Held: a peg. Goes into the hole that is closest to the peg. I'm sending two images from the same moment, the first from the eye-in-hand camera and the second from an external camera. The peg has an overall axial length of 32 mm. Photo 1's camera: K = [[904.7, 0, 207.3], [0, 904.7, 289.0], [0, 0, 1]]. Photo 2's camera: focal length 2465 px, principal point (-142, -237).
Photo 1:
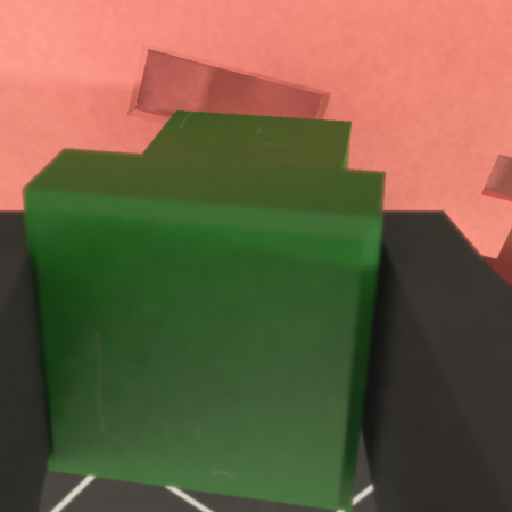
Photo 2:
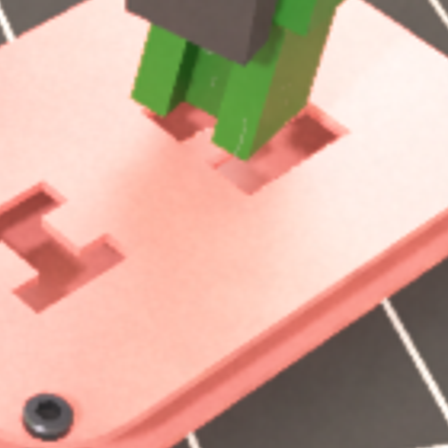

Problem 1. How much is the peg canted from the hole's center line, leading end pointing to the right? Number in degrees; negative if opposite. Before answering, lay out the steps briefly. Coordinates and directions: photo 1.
Leading end at (260, 195)
30 mm back along its center line: (198, 352)
If it were straight, that would be at (262, 373)
The difference has a component of 64.5 px to the left
At about 14.31 px/mm, that's 64.5 / 14.31 = 4.5 mm
Its tail end leans asin(4.5 / 30) = 9° that way, so its leading end points to the right
Answer: 9

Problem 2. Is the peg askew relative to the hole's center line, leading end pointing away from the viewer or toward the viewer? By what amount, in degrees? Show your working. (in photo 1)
Leading end at (260, 195)
30 mm back along its center line: (198, 352)
If it were straight, that would be at (262, 373)
The difference has a component of 14.1 px toward the viewer
At about 11.75 px/mm, that's 14.1 / 11.75 = 1.2 mm
Its tail end leans asin(1.2 / 30) = 2° that way, so its leading end points away from the viewer
Answer: 2° away

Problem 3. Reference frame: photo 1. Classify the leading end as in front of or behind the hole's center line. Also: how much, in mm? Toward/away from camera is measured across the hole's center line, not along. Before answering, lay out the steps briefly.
Photo 1: leading end at (260, 195), hole at (213, 156)
Photo 2: leading end at (217, 106), hole at (245, 121)
Let g be the gap along the axis, d the offset away from photo 1's camera, and s the offset to the right in photo 1
s ≈ 4.9 mm
In photo 1 it looks 3.2 mm out along the axis: 0.38 g + 0.92 d - 0.06 s = 3.2
In photo 2 it looks 1.2 mm out along the axis: 0.75 g + 0.27 d - 0.6 s = 1.2
Solving: g = 4.9 mm, d = 1.8 mm
Answer: 1.8 mm behind

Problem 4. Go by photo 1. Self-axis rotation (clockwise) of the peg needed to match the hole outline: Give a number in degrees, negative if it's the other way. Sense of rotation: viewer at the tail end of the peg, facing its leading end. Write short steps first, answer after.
Across its leading end, its midline runs from (186, 189) to (337, 201)
Matched to the hole, that would run from (188, 172) to (334, 218)
So it's rolled about 14° anticlockwise
Answer: 14

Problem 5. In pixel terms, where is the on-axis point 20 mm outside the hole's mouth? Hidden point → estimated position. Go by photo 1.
(203, 247)

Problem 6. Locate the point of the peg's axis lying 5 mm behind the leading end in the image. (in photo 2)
(227, 73)

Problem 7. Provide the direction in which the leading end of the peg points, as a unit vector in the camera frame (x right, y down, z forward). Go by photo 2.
[-0.16, 0.86, 0.48]

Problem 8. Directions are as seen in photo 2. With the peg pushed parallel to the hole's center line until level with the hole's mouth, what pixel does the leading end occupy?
(212, 135)

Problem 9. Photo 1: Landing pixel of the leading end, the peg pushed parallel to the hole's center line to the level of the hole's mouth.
(260, 175)
